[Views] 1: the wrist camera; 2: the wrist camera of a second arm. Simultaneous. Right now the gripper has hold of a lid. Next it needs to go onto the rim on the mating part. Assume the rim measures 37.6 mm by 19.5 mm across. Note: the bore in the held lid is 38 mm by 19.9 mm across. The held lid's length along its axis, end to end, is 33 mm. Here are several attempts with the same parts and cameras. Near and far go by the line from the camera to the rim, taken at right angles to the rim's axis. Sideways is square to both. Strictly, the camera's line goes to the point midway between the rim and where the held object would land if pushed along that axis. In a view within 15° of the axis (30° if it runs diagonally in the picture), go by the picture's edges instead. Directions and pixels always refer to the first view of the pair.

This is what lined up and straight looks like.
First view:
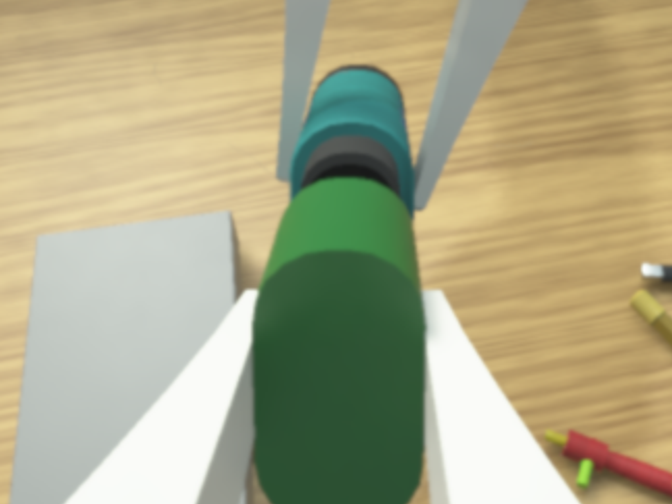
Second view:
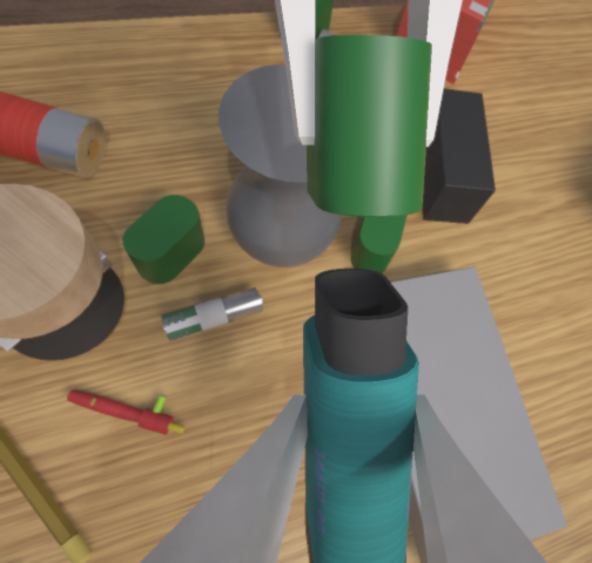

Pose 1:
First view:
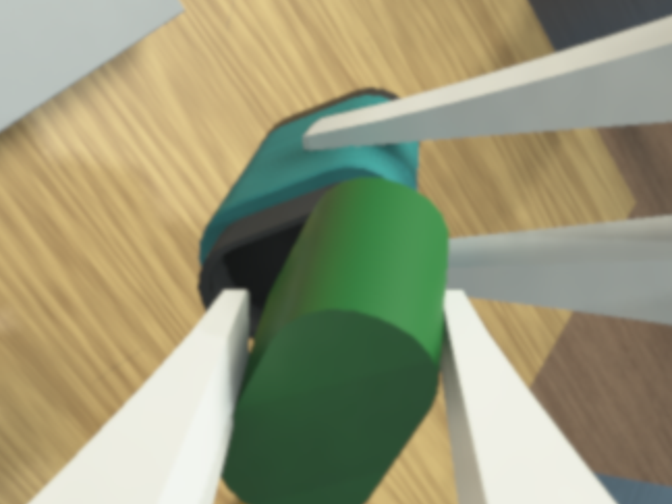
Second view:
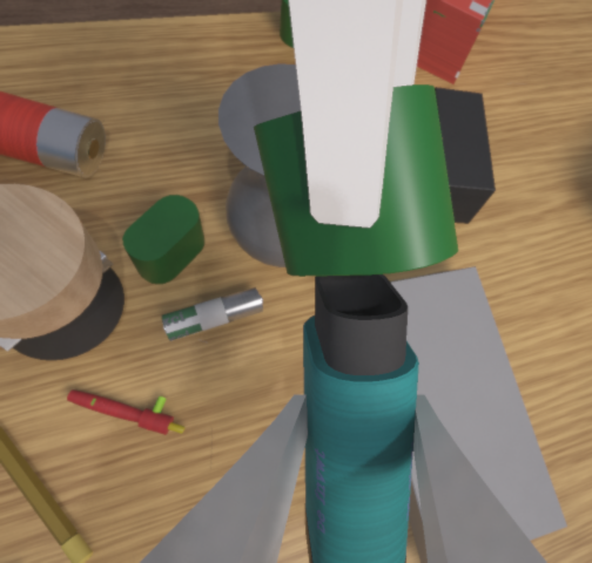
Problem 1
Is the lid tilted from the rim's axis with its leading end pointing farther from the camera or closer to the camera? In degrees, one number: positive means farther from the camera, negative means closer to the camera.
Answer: -13.6

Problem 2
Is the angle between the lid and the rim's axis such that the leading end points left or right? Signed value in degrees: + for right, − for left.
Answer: 0.2

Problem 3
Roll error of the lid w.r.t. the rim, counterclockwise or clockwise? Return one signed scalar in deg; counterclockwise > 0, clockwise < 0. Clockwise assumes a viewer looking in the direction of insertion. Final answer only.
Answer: 41.8

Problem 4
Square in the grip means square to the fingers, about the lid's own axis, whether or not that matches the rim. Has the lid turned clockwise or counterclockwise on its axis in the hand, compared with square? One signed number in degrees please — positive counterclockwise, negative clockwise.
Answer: -24.5

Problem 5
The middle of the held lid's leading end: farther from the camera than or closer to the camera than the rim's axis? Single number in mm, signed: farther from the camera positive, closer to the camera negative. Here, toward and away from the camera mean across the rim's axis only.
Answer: -7

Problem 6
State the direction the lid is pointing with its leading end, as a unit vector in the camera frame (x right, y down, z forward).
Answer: [0.11, -0.44, 0.89]

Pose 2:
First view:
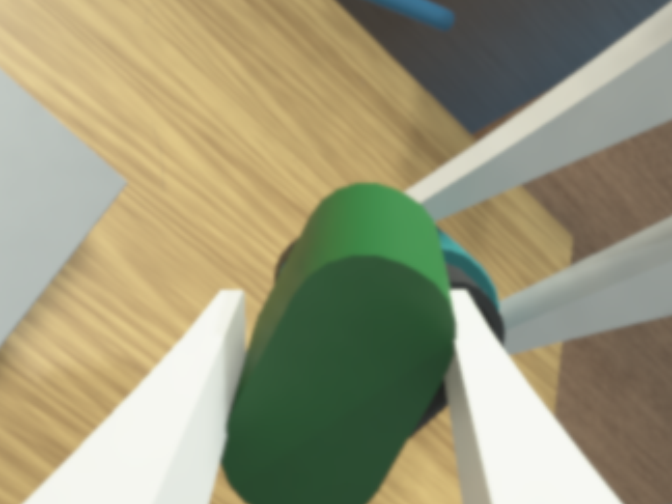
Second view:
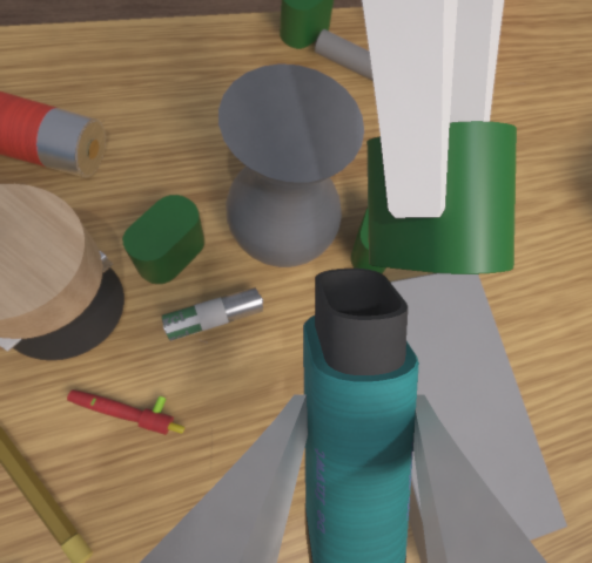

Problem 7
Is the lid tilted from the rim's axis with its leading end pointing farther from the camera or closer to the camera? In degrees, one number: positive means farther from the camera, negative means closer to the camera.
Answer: -2.7

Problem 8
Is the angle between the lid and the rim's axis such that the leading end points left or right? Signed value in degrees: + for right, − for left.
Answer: 11.4

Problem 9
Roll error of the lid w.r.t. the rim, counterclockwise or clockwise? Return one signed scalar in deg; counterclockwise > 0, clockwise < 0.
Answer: 24.9

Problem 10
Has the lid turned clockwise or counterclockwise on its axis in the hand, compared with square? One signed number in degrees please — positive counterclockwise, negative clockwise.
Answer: -26.9

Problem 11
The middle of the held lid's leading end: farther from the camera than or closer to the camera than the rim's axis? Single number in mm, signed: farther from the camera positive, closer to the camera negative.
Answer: -20

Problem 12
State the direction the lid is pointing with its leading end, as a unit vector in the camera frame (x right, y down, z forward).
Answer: [-0.01, -0.21, 0.98]
